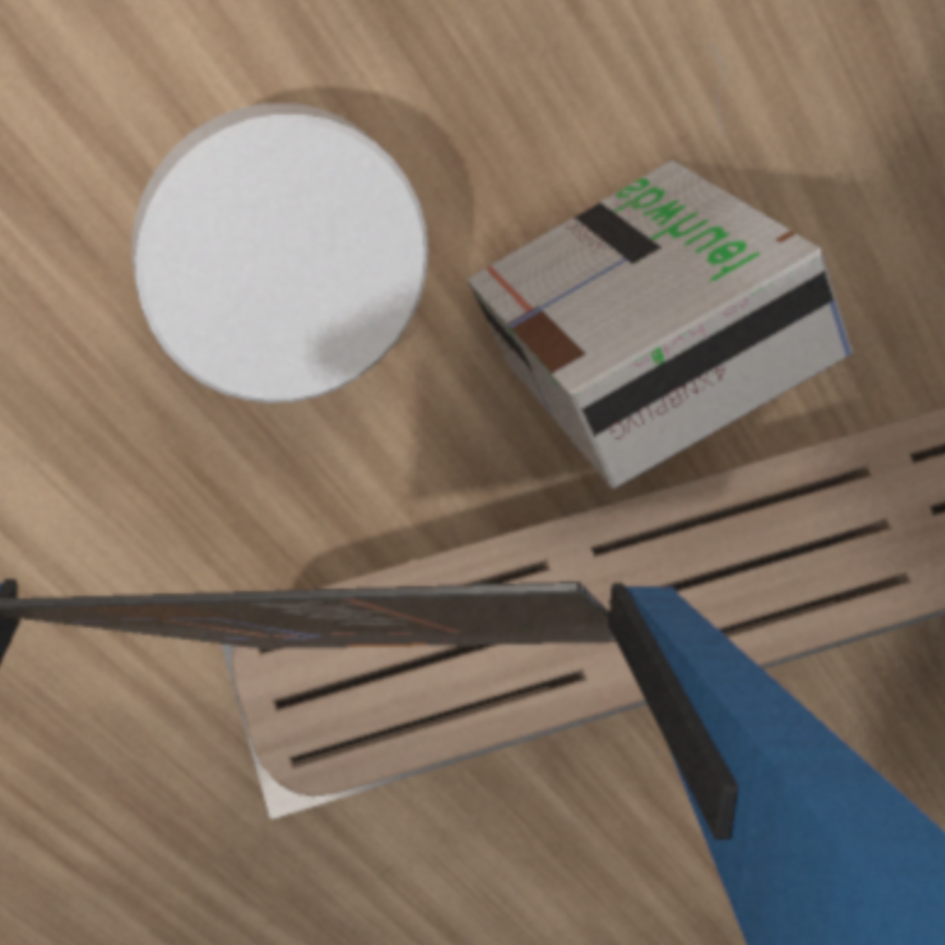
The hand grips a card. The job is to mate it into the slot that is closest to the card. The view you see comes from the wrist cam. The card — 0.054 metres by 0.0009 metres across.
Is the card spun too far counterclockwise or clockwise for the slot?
Clockwise
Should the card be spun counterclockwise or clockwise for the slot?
Counterclockwise
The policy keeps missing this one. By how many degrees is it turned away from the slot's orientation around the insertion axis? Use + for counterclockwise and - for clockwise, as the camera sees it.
-17°
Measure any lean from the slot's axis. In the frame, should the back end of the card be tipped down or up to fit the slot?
up
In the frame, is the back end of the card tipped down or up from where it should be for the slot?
down
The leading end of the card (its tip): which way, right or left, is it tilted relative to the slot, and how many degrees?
Right, 17°
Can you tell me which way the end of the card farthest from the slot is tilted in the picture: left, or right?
Left
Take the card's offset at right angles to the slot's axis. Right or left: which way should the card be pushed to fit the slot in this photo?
It should be pushed to the right.
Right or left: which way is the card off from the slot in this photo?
It's off to the left.
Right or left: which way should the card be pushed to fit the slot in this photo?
It should be pushed to the right.
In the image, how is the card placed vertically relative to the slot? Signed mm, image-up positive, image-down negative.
-2.4 mm
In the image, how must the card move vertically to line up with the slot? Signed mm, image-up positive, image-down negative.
+2.4 mm
